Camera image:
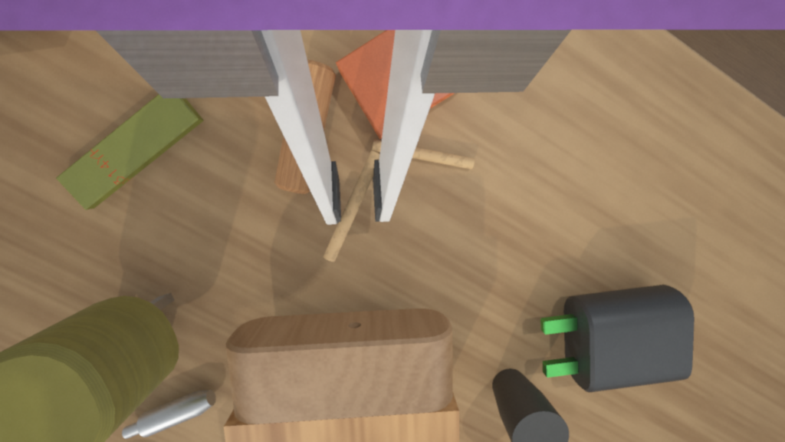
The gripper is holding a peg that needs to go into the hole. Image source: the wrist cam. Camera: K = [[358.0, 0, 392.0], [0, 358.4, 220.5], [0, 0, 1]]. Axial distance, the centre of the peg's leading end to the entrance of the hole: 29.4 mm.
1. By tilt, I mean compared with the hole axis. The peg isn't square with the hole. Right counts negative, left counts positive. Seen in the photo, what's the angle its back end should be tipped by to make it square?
27°
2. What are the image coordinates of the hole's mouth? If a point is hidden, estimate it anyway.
[354, 325]
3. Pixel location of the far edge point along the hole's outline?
[354, 322]
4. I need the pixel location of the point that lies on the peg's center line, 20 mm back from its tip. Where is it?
[349, 213]
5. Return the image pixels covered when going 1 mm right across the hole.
2.4
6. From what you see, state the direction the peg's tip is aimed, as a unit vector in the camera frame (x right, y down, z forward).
[-0.42, 0.90, 0.09]
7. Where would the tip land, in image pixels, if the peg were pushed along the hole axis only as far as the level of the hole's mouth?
[333, 328]
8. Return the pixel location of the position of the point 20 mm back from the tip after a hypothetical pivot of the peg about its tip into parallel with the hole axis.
[325, 209]
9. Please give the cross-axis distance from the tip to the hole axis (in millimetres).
8.7
